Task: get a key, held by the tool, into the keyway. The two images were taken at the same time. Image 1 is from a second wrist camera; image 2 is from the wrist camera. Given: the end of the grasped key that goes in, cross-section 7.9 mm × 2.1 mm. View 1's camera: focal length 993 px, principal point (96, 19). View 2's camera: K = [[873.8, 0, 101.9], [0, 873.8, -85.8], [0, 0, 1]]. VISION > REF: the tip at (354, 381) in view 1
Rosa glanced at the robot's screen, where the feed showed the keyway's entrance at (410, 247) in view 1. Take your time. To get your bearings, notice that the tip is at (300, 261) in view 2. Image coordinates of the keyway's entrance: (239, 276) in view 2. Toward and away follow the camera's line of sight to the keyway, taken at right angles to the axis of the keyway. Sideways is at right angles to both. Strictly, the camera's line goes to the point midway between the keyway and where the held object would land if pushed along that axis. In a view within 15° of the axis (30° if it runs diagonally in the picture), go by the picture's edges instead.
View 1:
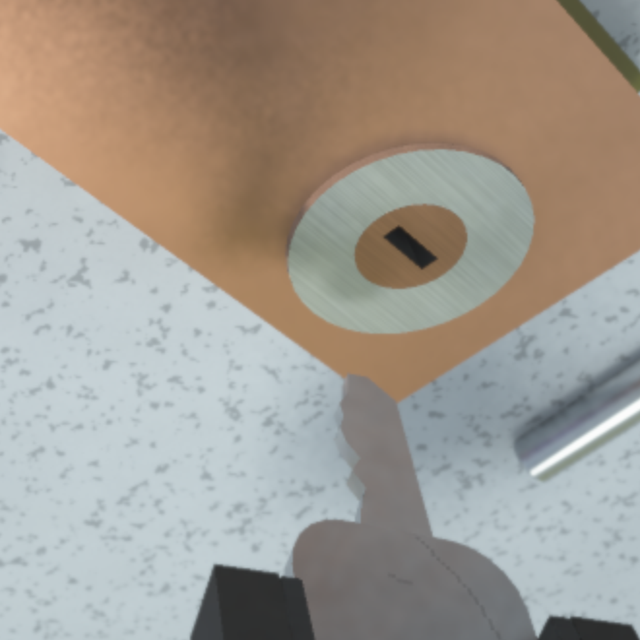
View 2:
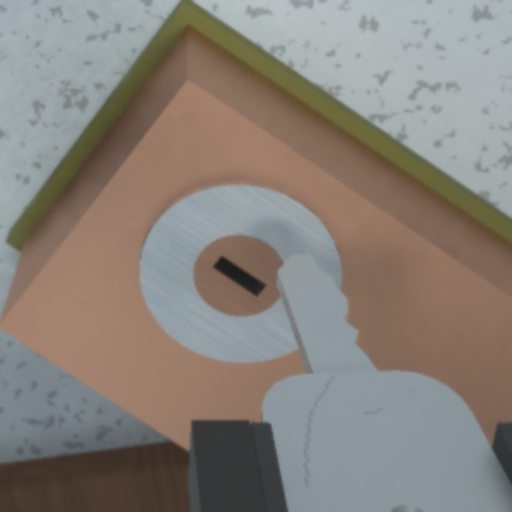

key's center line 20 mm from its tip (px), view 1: (390, 535)
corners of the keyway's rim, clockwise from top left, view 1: (382, 236), (399, 224), (438, 258), (421, 269)
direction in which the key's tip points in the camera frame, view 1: [0.06, -0.43, 0.90]
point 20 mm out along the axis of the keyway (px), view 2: (248, 372)
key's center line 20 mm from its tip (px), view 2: (347, 379)
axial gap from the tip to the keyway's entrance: 11.7 mm
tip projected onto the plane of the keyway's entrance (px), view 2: (290, 213)
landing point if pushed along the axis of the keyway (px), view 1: (328, 305)
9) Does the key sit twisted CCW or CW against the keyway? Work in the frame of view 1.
It sits twisted 34° CCW.
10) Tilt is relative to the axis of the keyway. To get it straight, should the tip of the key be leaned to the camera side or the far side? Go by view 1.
Lean it 8° to the camera side.
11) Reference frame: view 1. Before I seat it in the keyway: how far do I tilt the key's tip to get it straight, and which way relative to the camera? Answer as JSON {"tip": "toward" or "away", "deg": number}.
{"tip": "toward", "deg": 8}
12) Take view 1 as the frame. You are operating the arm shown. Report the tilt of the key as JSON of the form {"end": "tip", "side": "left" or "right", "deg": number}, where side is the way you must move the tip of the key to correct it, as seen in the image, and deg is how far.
{"end": "tip", "side": "left", "deg": 4}
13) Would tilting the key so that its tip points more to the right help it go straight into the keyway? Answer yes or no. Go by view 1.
no
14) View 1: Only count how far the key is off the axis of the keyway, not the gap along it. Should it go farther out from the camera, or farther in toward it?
Farther in toward the camera, 4.9 mm.
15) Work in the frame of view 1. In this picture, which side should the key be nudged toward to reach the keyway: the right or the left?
It should be nudged toward the right.
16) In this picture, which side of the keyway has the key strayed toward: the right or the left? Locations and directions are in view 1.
It has strayed toward the left.
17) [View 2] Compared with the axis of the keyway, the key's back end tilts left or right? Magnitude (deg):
right, 7°
